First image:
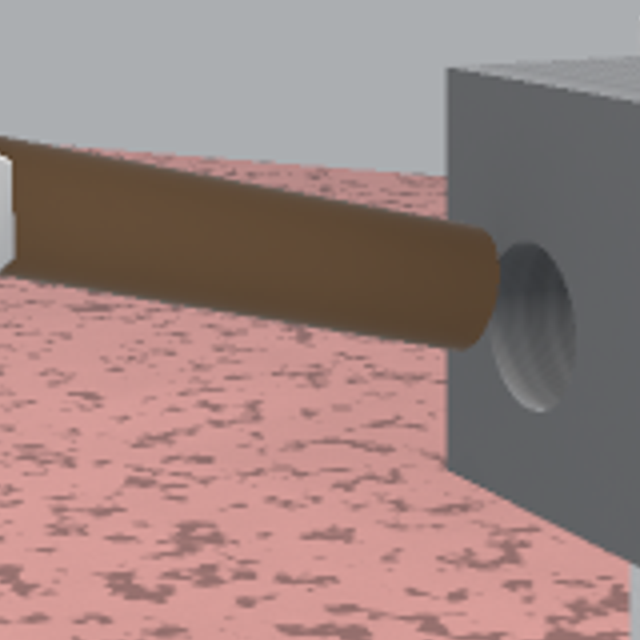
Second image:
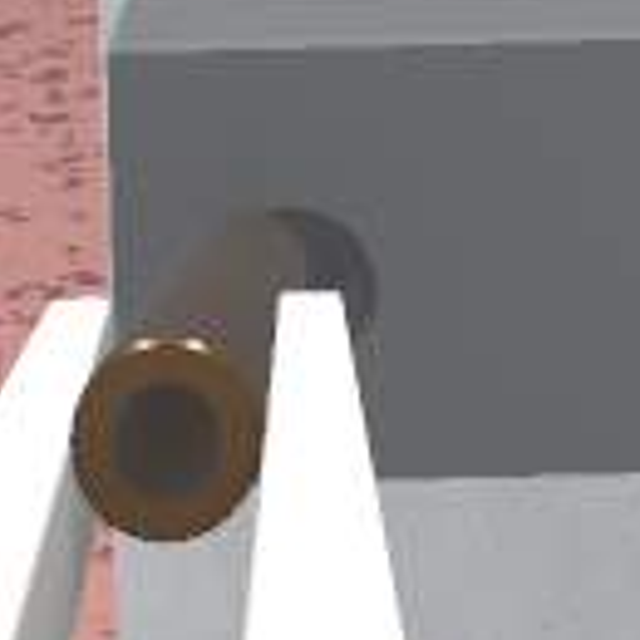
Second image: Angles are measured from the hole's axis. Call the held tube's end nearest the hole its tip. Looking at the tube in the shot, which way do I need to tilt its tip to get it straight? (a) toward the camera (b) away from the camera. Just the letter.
a

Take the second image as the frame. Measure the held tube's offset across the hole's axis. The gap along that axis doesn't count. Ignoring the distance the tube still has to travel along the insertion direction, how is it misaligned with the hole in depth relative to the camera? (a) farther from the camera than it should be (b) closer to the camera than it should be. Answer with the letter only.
b

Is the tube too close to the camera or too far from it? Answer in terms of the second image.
Too close

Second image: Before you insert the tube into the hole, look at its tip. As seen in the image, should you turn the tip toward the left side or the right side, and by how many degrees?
The left side, 2 degrees

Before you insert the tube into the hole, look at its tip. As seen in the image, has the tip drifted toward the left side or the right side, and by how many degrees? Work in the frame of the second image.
The right side, 2 degrees

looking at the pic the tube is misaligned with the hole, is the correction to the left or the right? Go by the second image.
to the right

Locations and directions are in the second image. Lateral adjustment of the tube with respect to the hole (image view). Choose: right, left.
Right
